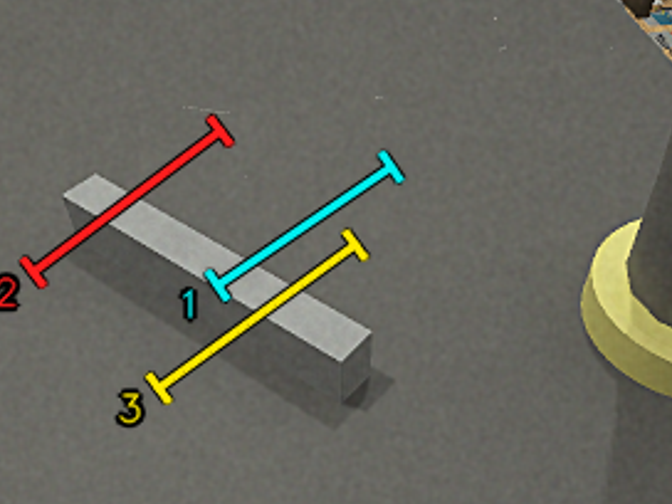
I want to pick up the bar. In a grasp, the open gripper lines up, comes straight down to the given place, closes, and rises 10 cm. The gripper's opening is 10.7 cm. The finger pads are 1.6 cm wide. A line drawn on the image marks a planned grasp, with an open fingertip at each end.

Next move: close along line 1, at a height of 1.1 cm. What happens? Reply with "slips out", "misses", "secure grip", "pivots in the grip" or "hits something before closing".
hits something before closing
